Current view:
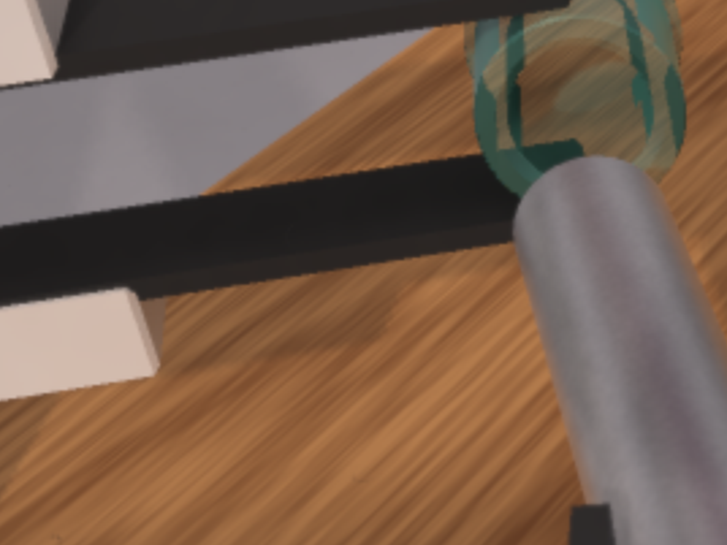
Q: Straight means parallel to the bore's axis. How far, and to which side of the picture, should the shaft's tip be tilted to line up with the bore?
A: 7° to the right

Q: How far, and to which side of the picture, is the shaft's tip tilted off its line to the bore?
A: 7° to the left

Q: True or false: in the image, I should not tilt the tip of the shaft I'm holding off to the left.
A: True
